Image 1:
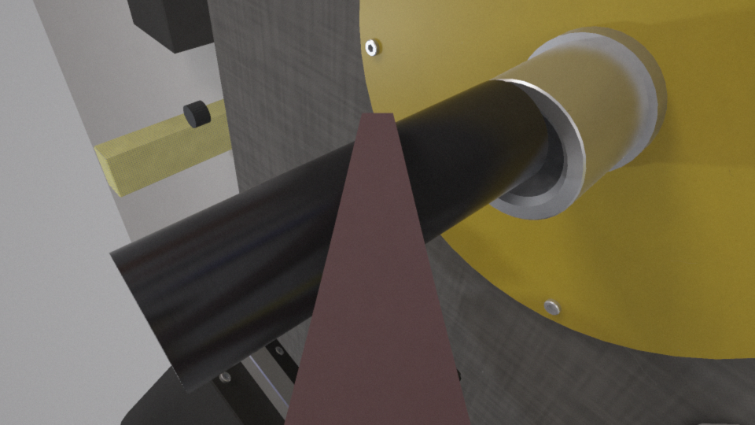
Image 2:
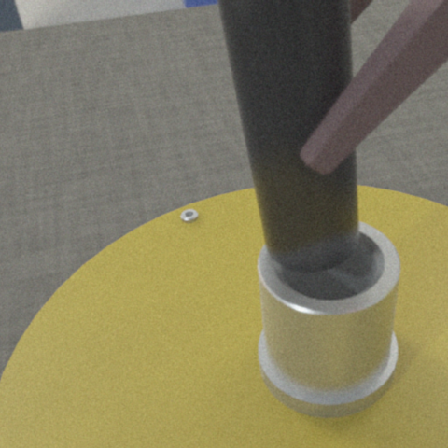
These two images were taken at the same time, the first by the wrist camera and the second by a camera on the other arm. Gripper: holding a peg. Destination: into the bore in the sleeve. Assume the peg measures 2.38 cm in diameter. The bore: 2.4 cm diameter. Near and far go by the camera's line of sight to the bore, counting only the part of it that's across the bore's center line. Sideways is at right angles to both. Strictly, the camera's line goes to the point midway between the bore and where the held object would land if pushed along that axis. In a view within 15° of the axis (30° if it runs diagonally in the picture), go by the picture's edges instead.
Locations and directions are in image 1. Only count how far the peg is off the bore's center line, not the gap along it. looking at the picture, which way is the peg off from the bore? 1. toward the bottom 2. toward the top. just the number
2

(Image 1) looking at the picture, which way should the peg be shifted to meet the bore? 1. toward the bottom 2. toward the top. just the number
1

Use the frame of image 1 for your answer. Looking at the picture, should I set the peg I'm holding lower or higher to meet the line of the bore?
lower

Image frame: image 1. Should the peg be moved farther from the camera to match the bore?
Yes

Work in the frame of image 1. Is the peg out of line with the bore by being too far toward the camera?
Yes

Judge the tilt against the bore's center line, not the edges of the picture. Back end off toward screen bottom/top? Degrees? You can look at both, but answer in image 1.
Toward screen top, 3°

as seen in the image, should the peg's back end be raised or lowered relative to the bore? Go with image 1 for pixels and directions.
it should be lowered.

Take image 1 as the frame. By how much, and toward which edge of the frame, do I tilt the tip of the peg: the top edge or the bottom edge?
3° toward the top edge

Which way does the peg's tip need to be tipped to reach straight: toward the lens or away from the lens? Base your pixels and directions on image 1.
Away from the lens, by 5°.
